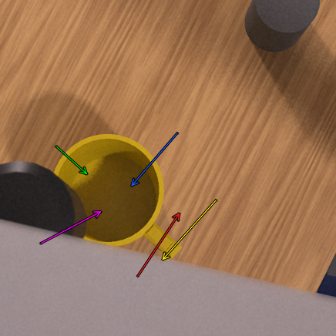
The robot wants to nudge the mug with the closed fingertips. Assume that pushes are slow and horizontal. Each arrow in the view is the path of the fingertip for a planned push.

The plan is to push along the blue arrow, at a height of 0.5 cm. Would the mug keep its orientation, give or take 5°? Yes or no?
Yes
